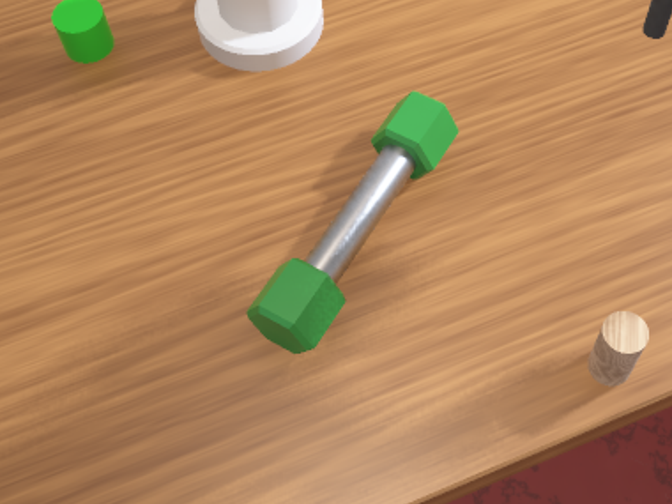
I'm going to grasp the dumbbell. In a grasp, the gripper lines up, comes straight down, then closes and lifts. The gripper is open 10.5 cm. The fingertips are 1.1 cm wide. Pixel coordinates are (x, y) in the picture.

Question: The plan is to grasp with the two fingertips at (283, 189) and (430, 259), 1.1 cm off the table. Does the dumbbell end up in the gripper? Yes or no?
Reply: Yes
